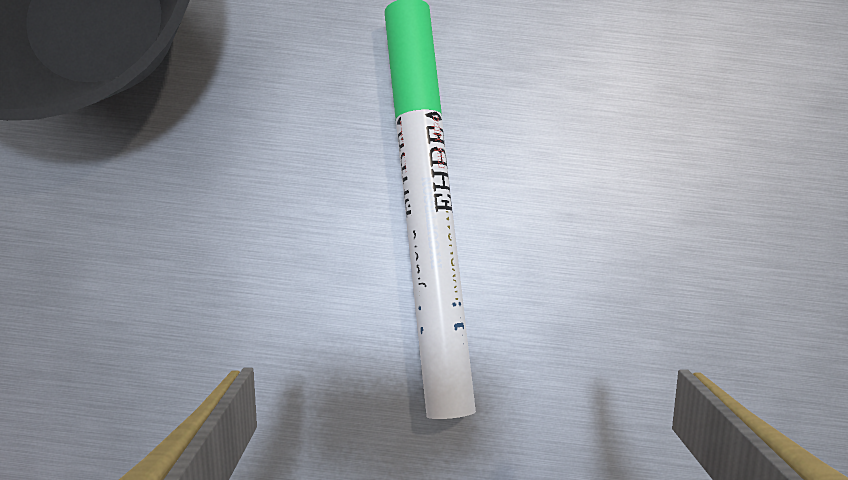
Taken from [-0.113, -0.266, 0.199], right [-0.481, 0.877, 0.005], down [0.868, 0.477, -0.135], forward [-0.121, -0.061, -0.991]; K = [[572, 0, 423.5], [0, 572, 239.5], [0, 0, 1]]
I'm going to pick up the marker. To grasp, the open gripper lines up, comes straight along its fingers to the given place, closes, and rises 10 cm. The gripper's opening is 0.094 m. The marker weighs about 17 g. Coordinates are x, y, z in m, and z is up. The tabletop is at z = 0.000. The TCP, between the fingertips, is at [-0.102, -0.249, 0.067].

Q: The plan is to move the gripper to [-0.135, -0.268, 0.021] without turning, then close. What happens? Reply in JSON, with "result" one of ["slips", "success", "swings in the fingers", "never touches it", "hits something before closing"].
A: {"result": "never touches it"}

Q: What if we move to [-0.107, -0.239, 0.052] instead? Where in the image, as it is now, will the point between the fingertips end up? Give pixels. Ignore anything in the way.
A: [502, 390]

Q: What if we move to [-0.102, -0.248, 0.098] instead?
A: [482, 428]
